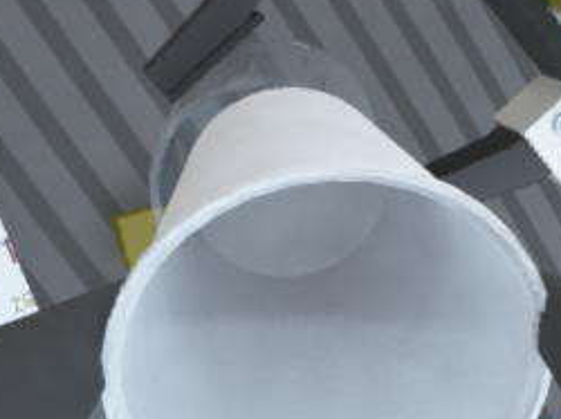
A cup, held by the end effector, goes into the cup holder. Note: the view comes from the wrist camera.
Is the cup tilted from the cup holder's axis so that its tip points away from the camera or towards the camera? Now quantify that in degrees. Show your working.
If it were straight, the cup would be seen about 23° from end-on
It's seen about 23° from end-on
Its rear end leans 23 - 23 = 0°
Answer: 0°

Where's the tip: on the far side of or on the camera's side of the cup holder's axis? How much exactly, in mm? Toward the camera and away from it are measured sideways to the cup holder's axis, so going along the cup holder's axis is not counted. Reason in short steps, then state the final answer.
Tip at [288, 187], cup holder at [266, 191]
Gap along the axis ≈ 6.3 mm
Pushed straight in, it lands at [288, 174]
Its miss has a component of 17.8 px towards the camera
Scale that way ≈ 4.61 px/mm
Offset = 17.8 / 4.61 = 3.9 mm
Answer: Camera's side, 3.9 mm

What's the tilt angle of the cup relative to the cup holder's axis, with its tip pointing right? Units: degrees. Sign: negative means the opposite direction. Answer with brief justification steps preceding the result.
Tip at [288, 187]
50 mm back along its center line: [318, 317]
If it were straight, that would be at [281, 320]
The difference has a component of 36.1 px right
At about 6.83 px/mm, that's 36.1 / 6.83 = 5.3 mm
Its rear end leans asin(5.3 / 50) = 6° that way, so its tip points left
Answer: -6
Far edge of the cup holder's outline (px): [259, 286]
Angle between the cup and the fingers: 17°
